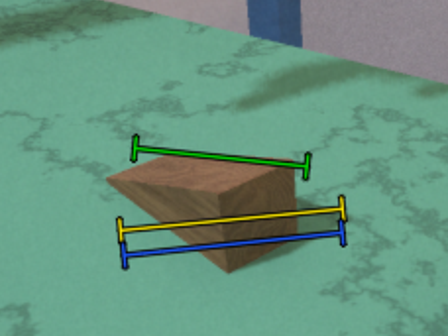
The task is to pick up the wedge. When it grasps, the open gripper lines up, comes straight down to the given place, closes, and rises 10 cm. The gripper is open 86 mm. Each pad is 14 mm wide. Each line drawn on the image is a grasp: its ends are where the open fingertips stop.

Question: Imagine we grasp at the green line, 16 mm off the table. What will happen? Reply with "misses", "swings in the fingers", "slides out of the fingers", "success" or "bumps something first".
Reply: slides out of the fingers
